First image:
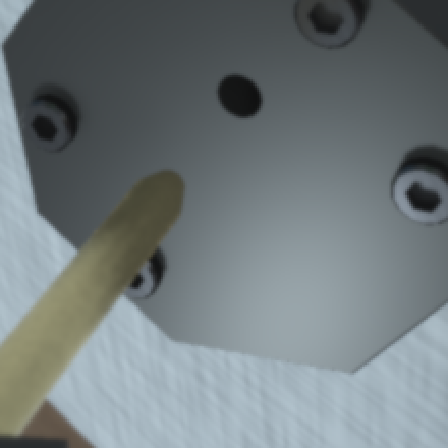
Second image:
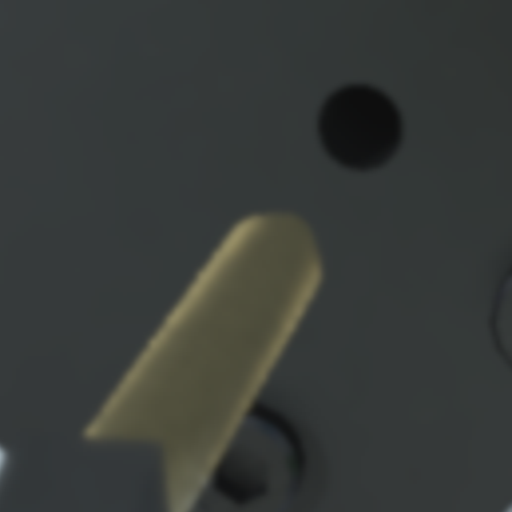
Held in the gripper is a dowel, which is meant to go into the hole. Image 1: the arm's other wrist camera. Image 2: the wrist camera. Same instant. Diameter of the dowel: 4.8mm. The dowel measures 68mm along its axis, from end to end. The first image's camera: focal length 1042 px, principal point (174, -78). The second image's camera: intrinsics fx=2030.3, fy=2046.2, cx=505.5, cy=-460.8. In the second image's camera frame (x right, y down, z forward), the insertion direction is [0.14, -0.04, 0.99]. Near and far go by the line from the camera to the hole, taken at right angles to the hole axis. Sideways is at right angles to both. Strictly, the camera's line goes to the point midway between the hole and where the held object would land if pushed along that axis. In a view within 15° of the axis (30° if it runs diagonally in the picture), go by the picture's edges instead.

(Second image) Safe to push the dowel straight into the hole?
Yes. It's lined up and straight, so push it straight in.
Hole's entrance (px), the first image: (239, 96)
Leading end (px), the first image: (170, 183)
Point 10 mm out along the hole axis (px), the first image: (201, 144)
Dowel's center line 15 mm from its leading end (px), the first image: (90, 285)
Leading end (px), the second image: (285, 242)
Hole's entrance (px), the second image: (360, 127)
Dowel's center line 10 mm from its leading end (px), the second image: (229, 329)
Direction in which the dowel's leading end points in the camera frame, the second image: [0.14, -0.04, 0.99]
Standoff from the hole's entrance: 17.2 mm
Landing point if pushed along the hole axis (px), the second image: (360, 127)
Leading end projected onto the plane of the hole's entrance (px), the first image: (239, 96)
